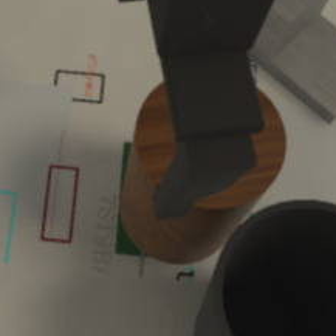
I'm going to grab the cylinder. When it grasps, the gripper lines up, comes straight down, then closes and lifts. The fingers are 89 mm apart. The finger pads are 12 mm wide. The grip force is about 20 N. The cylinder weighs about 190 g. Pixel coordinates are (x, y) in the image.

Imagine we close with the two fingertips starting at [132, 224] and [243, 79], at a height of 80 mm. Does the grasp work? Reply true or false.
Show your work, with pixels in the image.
Way in: clear.
The fingers overlap it by 22 mm from their tips.
Width at the pads: 63 mm
Once gripped, the pads press on it head-on.
Weight: about 190 g
Center of mass: [191, 176], 6 mm horizontally from the middle of where it's gripped
The pads can hold that.
Answer: true
